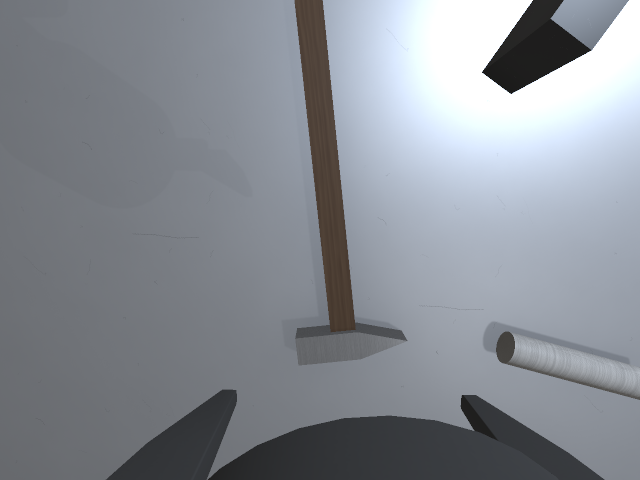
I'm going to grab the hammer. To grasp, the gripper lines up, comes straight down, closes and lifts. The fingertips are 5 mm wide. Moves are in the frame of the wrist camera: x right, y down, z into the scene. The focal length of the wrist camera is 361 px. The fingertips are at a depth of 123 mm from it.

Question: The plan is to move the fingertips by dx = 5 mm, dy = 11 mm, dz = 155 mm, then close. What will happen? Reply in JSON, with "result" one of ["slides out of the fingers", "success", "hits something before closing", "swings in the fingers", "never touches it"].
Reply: {"result": "never touches it"}
